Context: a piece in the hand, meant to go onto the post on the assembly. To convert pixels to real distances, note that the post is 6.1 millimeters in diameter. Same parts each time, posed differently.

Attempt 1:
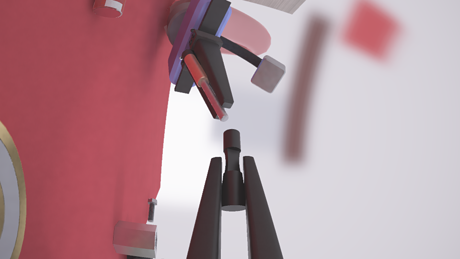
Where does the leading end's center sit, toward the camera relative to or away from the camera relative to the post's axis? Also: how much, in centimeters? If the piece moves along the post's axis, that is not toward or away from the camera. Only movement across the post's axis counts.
0.08 cm away
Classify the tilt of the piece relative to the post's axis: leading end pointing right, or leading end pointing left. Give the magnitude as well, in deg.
23 degrees right
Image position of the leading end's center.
(231, 133)
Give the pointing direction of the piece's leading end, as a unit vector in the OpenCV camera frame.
[-0.01, -0.81, 0.59]

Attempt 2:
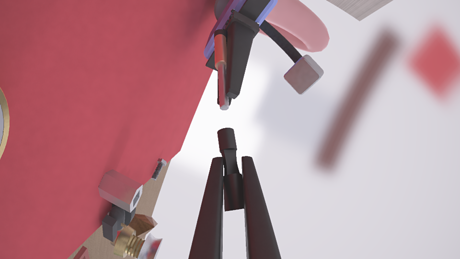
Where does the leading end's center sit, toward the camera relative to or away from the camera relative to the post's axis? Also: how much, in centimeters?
0.16 cm away
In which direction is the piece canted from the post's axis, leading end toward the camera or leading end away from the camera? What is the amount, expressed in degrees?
8 degrees toward
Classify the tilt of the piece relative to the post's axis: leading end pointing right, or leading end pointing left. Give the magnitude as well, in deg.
5 degrees left
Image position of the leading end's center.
(225, 130)
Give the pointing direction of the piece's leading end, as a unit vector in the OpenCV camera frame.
[-0.14, -0.91, 0.40]

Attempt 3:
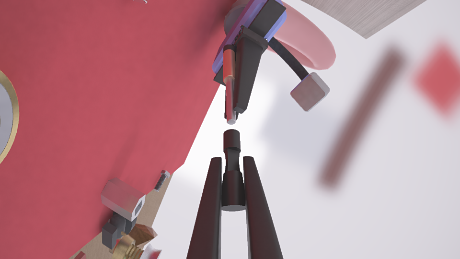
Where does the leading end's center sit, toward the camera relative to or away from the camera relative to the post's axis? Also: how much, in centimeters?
0.00 cm
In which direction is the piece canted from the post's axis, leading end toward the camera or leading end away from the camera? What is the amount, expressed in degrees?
0 degrees
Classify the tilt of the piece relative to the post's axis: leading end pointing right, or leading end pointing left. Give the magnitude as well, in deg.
0 degrees
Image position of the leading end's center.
(231, 133)
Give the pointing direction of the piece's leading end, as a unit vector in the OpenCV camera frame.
[-0.01, -0.81, 0.59]

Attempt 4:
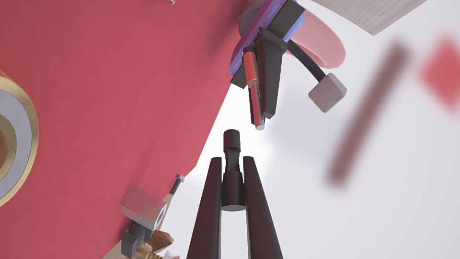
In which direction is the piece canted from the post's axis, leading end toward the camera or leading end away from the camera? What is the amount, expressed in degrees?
0 degrees
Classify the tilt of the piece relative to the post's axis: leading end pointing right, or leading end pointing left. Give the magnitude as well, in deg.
0 degrees
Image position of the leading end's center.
(231, 133)
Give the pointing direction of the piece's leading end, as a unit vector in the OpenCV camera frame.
[-0.01, -0.81, 0.59]

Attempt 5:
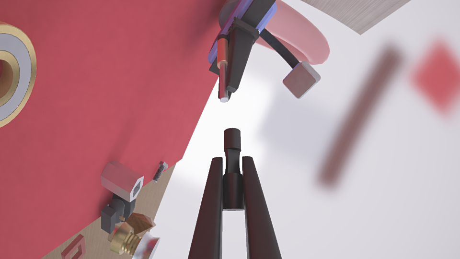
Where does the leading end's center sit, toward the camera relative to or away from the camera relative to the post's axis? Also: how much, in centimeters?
0.11 cm toward
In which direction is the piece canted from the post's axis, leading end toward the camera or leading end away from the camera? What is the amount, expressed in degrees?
8 degrees toward
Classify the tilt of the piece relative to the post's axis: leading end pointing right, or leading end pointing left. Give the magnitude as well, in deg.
1 degree right
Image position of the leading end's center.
(232, 131)
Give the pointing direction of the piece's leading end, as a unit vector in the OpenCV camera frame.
[0.00, -0.88, 0.47]

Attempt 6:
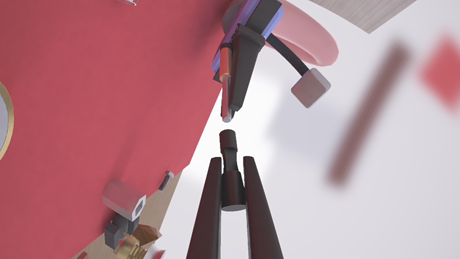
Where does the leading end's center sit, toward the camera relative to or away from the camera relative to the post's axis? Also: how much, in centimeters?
0.19 cm away
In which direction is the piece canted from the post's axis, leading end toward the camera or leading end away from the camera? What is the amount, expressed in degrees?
0 degrees
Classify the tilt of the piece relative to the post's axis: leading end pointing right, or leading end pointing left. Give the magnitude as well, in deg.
4 degrees left
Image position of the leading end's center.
(227, 133)
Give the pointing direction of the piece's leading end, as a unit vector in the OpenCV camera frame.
[-0.08, -0.80, 0.59]

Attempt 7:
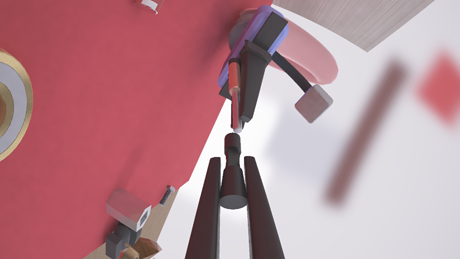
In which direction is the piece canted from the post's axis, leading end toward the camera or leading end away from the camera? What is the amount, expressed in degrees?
10 degrees away
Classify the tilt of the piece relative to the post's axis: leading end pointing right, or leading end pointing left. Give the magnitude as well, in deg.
0 degrees
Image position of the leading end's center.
(232, 138)
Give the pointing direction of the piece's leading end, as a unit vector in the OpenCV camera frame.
[0.01, -0.62, 0.78]

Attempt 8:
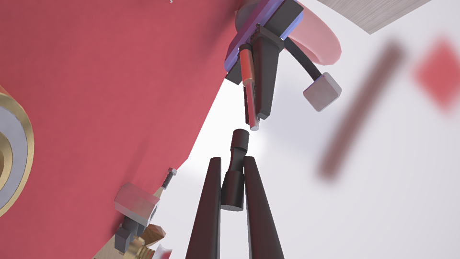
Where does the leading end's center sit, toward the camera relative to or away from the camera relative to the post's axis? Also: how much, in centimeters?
0.17 cm toward
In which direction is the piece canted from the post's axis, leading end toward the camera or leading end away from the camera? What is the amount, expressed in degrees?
2 degrees away
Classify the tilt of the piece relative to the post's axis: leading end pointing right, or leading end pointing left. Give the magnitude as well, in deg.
10 degrees right
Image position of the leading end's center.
(241, 133)
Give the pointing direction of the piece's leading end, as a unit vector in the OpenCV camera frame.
[0.16, -0.82, 0.55]
